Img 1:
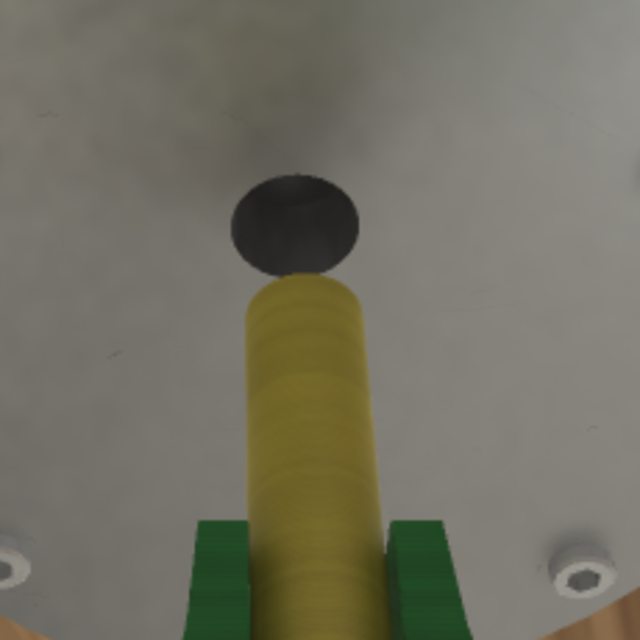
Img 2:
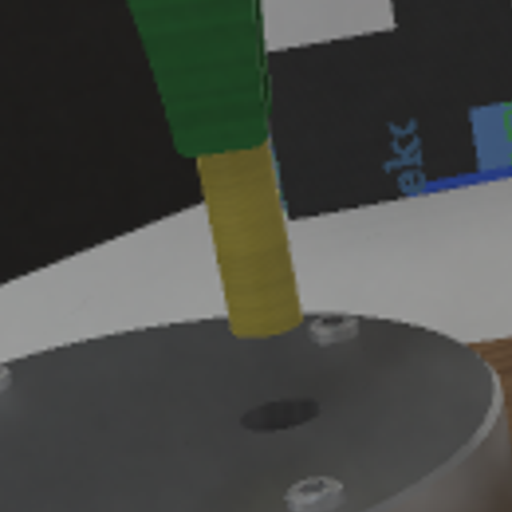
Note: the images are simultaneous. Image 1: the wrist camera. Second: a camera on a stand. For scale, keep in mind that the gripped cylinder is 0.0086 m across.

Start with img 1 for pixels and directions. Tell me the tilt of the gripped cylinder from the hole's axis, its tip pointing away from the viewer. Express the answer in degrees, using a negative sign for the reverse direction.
0
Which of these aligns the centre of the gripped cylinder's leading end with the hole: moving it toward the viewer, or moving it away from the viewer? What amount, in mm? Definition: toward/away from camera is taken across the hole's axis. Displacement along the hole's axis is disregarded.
Away, 0.5 mm
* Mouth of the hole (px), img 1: x=295, y=228
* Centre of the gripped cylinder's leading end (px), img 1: x=304, y=320
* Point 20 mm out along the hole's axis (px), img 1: x=301, y=405
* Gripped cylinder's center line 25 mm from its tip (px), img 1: x=317, y=584
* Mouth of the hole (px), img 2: x=281, y=414
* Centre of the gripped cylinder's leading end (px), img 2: x=267, y=324
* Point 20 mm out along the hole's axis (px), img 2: x=249, y=257
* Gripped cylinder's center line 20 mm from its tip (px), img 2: x=235, y=162
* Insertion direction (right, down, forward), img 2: [0.13, 0.91, 0.40]
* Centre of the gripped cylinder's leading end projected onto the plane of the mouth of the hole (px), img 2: x=285, y=415
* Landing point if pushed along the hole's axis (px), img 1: x=299, y=222
